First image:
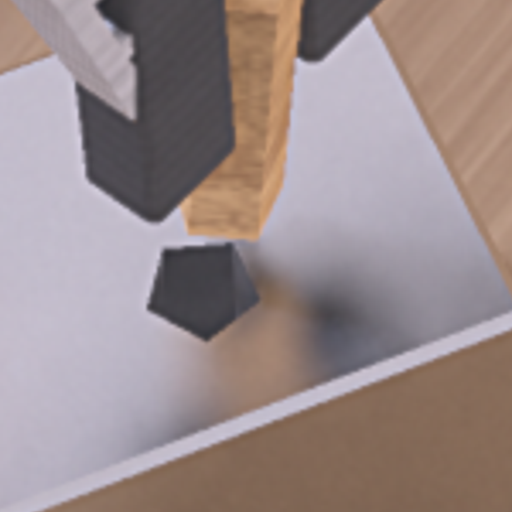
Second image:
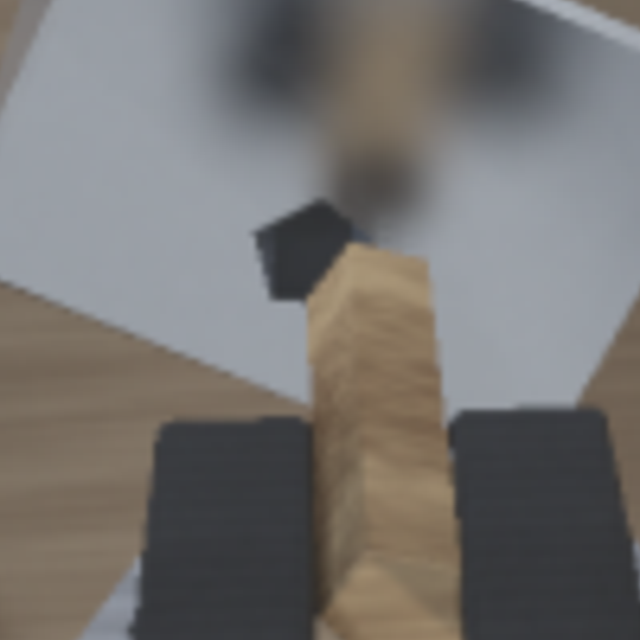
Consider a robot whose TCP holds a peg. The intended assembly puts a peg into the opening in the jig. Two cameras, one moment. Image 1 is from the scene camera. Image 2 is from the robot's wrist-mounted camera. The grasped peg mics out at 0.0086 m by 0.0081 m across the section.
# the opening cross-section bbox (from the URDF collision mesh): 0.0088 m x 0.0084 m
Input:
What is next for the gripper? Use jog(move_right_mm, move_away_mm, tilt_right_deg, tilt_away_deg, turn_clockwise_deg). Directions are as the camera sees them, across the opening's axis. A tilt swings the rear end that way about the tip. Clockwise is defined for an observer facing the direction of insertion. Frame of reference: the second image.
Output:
jog(-4.2, 1.5, -3, -1, 27)
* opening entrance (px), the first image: (201, 288)
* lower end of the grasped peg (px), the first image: (225, 197)
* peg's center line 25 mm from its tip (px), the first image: (239, 24)
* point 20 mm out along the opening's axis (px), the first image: (197, 163)
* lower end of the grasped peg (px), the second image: (374, 295)
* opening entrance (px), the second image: (314, 256)
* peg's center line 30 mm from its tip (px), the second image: (394, 580)
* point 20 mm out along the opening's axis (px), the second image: (303, 417)
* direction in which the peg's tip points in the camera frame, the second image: [-0.01, -0.39, 0.92]
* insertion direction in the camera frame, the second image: [0.04, -0.37, 0.93]
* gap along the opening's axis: 7 mm
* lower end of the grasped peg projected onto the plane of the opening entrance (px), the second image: (376, 240)
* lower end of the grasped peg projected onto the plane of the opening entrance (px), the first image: (227, 242)
